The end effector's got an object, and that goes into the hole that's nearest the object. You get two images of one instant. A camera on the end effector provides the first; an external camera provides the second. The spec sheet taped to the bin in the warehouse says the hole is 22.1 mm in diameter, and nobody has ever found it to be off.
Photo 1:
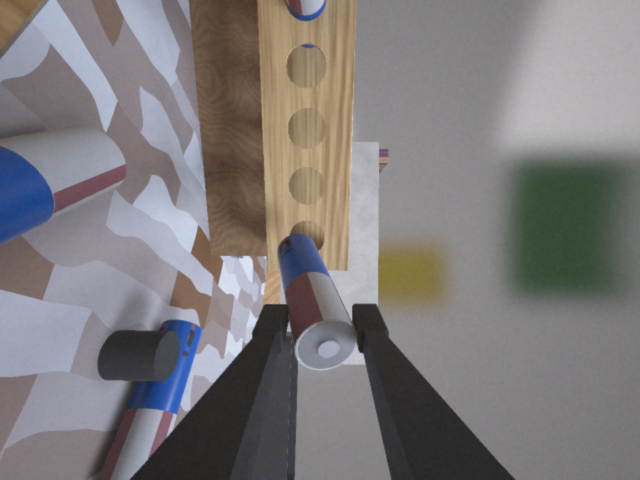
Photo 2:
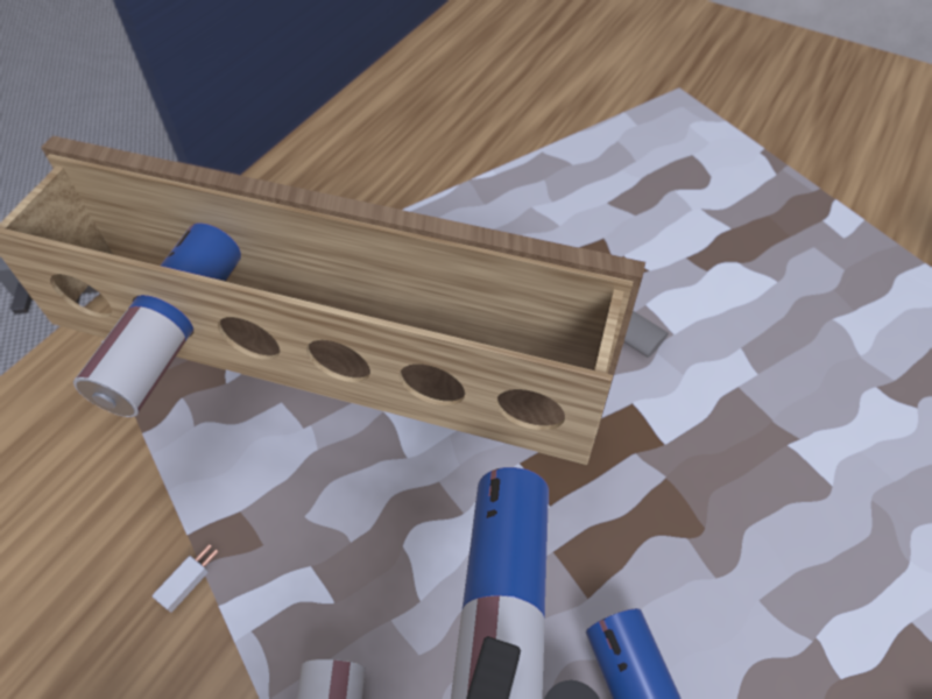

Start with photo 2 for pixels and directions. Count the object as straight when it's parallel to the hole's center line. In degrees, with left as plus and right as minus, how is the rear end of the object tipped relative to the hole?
-9°
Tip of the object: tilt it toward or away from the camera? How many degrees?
Toward, 14°
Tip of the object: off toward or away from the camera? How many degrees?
Away, 14°
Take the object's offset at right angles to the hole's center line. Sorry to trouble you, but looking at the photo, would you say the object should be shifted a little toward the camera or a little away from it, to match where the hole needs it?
toward
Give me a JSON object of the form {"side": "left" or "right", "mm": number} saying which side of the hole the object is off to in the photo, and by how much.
{"side": "right", "mm": 1.6}
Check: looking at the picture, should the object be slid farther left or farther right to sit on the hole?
Farther left
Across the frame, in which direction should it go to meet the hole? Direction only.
left
